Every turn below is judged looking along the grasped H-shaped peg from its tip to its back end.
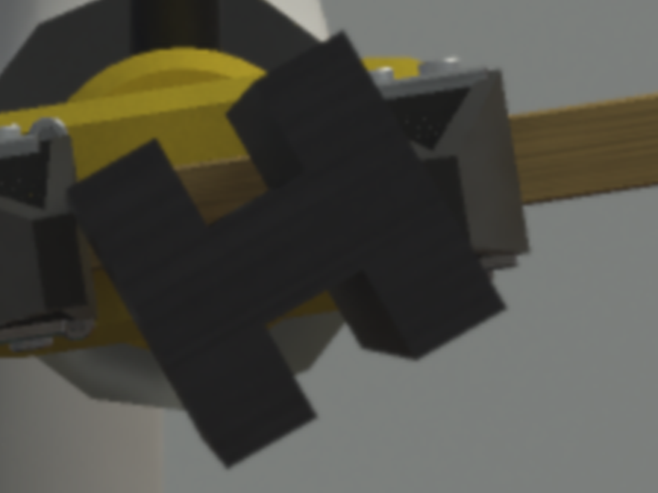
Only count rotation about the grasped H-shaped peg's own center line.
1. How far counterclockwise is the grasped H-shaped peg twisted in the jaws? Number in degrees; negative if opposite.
21

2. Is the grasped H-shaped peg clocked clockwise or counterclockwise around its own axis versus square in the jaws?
Counterclockwise
